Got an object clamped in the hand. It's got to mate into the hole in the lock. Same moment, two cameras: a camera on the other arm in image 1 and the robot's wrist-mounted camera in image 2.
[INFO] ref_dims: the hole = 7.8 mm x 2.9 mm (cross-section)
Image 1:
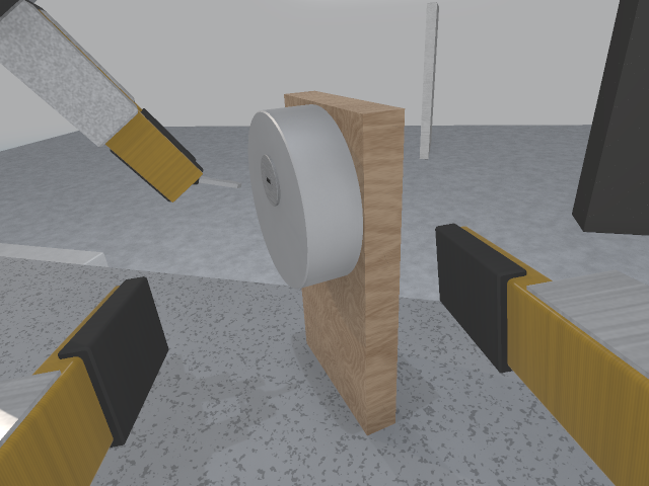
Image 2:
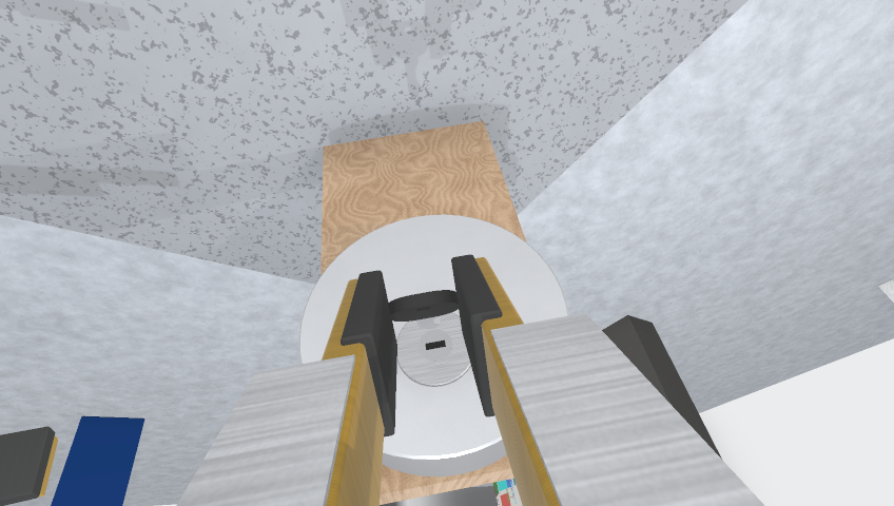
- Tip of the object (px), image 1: (240,185)
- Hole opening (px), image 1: (268,180)
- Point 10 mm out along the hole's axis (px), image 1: (252,183)
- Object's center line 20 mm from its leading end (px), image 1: (207,180)
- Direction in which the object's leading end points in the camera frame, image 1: [0.87, 0.08, 0.48]
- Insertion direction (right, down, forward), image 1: [0.91, -0.23, 0.35]
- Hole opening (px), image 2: (435,345)
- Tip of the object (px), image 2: (431,325)
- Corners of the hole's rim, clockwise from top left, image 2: (425,343), (444,340), (445,346), (426,350)
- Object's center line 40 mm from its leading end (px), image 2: (422,303)
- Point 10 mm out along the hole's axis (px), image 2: (433,333)
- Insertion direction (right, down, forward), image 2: [0.07, 0.60, 0.80]
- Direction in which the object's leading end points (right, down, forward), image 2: [0.02, 0.30, 0.95]
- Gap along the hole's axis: 17.2 mm
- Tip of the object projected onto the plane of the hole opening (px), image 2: (435,345)
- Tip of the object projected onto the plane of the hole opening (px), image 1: (268,180)
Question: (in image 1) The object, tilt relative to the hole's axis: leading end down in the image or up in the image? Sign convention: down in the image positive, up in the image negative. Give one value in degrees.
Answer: 18
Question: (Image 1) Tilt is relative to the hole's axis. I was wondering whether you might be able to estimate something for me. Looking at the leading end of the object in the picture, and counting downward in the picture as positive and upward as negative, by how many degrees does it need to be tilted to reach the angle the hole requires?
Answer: -18°
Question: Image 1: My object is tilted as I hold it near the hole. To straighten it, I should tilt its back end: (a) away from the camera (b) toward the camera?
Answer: a
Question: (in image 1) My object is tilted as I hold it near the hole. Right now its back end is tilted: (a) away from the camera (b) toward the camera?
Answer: b
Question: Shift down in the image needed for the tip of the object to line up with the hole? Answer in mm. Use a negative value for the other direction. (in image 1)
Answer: 0.2
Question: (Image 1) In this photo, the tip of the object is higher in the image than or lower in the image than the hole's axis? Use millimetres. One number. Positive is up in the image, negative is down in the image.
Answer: 0.2
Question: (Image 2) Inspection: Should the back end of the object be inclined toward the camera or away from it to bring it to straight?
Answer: The back end should be inclined 19° away from the camera.
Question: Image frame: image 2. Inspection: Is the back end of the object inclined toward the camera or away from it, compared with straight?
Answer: The back end is inclined 19° toward the camera.
